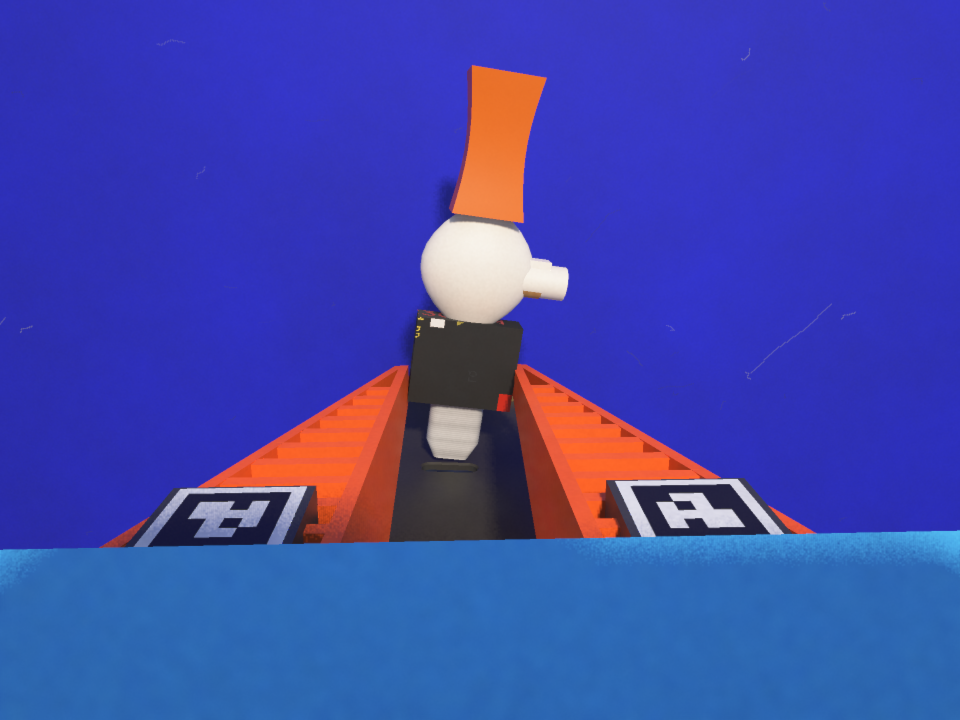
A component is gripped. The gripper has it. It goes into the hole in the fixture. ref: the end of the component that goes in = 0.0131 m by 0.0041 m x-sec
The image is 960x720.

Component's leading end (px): [449, 456]
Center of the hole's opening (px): [449, 467]
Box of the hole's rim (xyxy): [422, 462, 476, 471]
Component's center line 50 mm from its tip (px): [478, 260]
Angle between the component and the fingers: 90 degrees
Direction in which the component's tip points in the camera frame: [-0.14, 0.95, 0.27]
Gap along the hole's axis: 1.5 mm
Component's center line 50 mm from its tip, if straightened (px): [455, 258]
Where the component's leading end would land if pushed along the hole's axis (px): [449, 462]
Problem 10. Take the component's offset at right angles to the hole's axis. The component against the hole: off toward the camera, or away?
away
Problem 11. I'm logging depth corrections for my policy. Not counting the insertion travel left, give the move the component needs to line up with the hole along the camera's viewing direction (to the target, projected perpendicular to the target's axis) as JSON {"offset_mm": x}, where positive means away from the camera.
{"offset_mm": -3.1}
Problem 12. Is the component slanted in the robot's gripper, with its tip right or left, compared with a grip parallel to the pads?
Left
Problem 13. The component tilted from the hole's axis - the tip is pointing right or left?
Left
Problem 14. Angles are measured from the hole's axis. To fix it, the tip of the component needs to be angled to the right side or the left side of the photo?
It needs to be angled to the right side.
